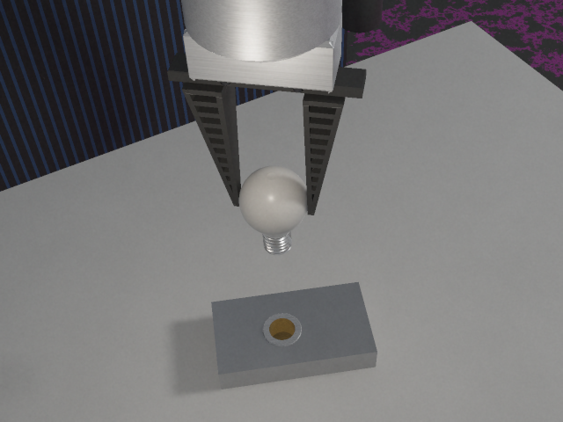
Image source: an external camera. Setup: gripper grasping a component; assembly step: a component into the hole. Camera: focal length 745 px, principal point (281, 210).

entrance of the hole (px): (282, 329)
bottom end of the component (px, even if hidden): (277, 245)
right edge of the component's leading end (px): (290, 244)
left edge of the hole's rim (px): (269, 329)
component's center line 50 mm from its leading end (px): (272, 187)
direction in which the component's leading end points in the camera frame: [0.05, 0.66, 0.75]
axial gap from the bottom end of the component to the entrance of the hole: 90 mm
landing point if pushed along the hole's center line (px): (282, 330)
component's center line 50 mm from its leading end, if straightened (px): (274, 185)
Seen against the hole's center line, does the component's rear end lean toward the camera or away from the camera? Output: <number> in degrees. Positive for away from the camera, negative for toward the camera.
-1
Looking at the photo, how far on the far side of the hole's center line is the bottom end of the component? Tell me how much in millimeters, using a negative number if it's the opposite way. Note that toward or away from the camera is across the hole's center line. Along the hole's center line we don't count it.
-1
